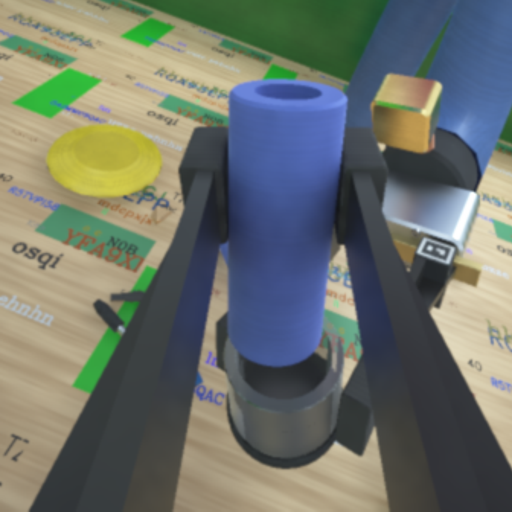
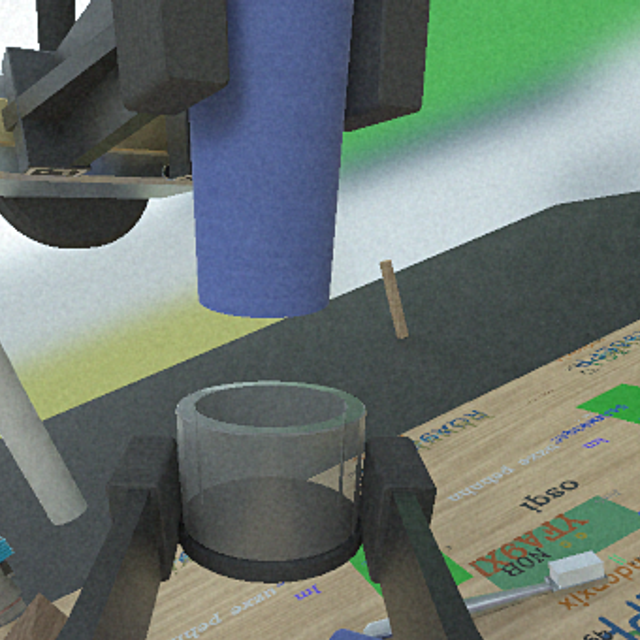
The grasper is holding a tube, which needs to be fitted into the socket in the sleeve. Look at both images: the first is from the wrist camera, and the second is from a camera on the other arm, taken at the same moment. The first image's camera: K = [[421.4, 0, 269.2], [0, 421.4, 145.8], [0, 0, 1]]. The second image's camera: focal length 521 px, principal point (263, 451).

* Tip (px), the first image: (274, 326)
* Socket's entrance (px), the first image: (283, 350)
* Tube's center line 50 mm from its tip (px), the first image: (283, 176)
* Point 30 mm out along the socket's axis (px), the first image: (281, 288)
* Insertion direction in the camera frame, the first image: [0.04, 0.87, 0.50]
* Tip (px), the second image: (263, 298)
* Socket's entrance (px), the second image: (270, 403)
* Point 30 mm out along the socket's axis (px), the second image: (271, 257)
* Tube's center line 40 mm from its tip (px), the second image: (267, 72)
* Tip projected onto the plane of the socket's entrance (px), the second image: (263, 394)
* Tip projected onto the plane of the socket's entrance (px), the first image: (276, 369)

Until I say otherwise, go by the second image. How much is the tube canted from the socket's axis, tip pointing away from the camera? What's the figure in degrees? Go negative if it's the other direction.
+10

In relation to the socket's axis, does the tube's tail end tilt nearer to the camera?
Yes

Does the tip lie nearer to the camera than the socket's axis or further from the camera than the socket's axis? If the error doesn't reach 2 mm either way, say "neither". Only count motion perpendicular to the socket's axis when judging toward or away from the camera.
Further

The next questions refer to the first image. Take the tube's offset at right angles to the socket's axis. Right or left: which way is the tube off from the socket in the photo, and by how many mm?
Left, 2.5 mm

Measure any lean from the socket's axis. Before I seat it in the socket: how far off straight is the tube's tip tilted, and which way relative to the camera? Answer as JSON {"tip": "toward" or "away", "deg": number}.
{"tip": "toward", "deg": 9}

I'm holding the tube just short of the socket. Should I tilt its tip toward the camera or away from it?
Away from the camera.
